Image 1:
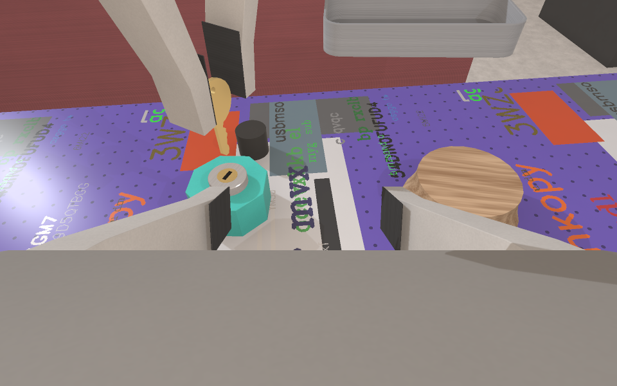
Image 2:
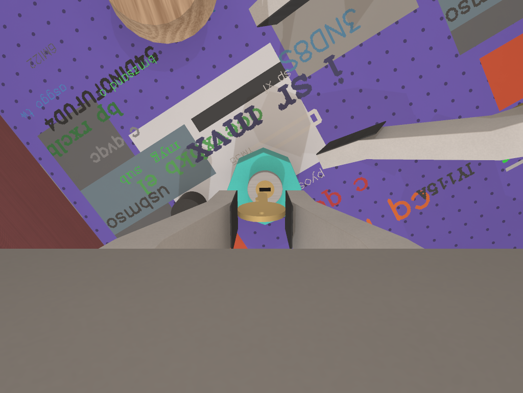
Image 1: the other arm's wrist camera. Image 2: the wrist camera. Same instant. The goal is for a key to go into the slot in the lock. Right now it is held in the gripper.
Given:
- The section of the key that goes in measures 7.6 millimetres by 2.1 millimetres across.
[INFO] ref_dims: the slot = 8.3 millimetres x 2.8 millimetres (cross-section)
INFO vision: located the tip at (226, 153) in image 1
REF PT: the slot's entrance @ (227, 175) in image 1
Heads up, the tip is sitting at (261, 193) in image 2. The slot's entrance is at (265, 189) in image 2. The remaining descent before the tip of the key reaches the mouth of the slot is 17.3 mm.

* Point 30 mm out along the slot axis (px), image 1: (217, 139)
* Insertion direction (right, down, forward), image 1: [0.03, 0.68, 0.73]
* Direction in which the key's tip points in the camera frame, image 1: [0.03, 0.68, 0.73]
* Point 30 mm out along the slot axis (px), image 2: (265, 201)
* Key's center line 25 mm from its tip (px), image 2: (261, 205)
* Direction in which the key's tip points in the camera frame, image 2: [0.00, -0.28, 0.96]
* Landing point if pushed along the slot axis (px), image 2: (261, 187)
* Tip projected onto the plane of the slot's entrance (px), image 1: (231, 173)
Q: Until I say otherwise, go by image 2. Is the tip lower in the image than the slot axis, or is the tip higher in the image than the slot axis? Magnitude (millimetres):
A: 2 mm higher
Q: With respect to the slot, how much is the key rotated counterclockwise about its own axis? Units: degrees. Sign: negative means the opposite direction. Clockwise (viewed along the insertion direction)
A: -1
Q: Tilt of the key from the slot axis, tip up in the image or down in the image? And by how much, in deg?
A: 0 degrees
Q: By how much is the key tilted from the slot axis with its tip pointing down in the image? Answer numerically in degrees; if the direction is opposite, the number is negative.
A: 0
